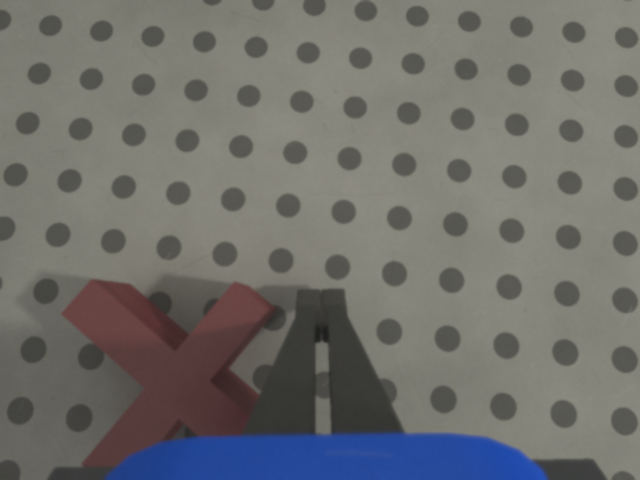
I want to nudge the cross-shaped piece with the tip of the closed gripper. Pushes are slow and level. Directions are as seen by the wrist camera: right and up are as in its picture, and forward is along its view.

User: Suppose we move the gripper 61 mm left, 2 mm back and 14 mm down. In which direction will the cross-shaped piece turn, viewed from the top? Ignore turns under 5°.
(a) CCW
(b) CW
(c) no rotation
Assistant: a

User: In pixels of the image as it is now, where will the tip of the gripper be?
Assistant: [158, 335]

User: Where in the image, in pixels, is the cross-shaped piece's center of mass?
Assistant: [190, 377]

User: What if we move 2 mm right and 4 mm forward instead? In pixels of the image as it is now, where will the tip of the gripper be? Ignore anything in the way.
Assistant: [326, 295]

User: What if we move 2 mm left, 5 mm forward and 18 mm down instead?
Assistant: [316, 341]
